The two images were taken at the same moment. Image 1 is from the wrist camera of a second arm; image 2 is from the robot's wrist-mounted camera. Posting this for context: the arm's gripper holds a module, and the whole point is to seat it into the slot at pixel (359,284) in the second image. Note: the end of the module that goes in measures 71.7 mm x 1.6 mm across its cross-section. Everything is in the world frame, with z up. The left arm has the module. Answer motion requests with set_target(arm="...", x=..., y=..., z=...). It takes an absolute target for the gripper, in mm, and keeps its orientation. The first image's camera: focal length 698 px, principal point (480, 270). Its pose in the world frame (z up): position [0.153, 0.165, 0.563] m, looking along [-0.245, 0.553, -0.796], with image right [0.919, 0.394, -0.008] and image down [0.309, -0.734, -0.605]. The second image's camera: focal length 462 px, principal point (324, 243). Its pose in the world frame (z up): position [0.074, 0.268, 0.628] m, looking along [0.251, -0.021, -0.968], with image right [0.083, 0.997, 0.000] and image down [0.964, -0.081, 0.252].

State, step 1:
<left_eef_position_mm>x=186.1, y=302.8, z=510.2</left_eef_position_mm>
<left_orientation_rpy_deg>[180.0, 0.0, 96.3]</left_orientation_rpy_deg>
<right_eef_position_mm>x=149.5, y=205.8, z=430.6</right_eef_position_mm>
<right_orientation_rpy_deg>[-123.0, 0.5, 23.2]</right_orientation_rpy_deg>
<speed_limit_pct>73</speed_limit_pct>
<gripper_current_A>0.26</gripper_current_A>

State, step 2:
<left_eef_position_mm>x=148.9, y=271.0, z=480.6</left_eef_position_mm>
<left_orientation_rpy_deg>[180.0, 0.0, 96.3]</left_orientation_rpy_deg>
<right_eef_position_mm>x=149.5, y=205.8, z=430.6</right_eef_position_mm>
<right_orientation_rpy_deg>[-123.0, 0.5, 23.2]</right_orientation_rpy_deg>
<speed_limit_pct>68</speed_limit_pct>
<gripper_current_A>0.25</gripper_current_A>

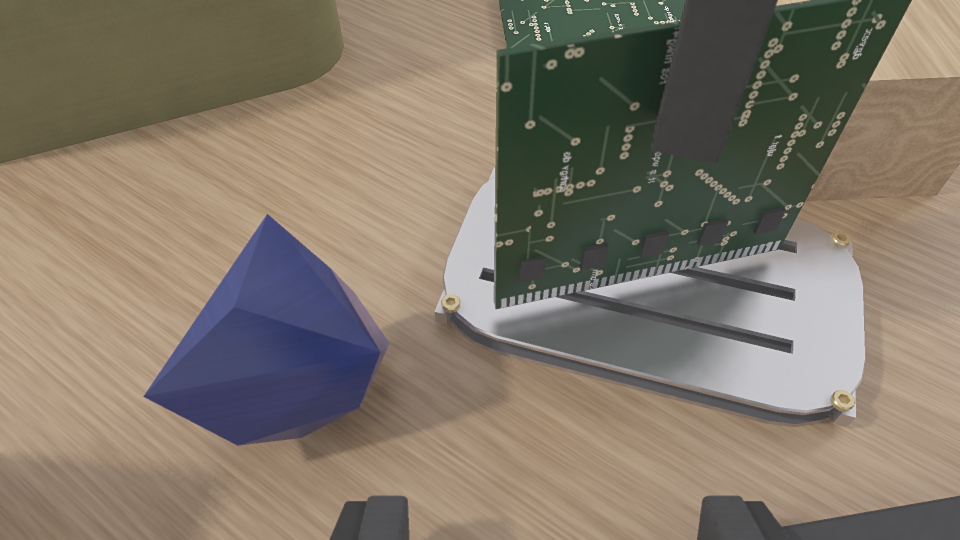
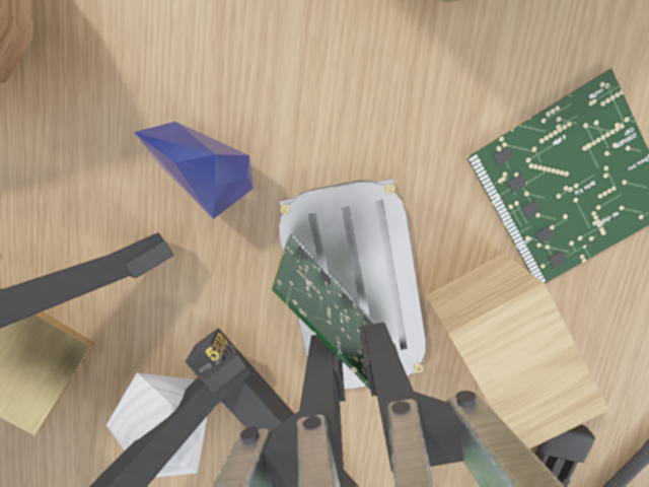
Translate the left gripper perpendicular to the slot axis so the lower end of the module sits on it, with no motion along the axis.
set_target(arm="left", x=147.5, y=278.7, z=480.6)
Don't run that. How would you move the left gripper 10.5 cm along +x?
set_target(arm="left", x=253.9, y=271.0, z=480.6)
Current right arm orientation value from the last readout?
[-123.0, 0.5, 23.2]
